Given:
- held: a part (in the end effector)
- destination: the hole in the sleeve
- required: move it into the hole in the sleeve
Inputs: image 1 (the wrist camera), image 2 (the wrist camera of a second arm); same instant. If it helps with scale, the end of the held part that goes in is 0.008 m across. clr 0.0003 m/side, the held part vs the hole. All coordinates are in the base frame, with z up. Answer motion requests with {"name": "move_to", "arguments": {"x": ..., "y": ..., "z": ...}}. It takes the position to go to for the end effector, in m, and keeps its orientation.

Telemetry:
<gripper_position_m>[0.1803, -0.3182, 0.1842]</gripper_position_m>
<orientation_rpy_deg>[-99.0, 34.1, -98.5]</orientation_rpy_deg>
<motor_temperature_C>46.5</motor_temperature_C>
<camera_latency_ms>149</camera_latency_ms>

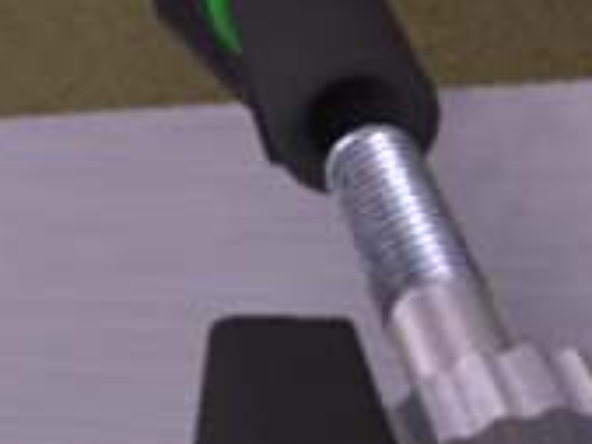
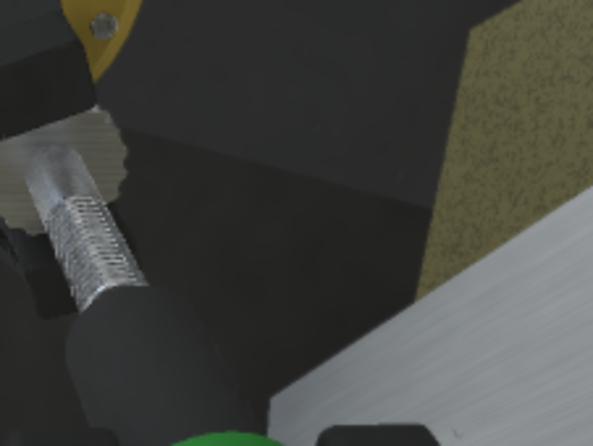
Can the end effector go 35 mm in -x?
{"name": "move_to", "arguments": {"x": 0.1453, "y": -0.3182, "z": 0.1842}}
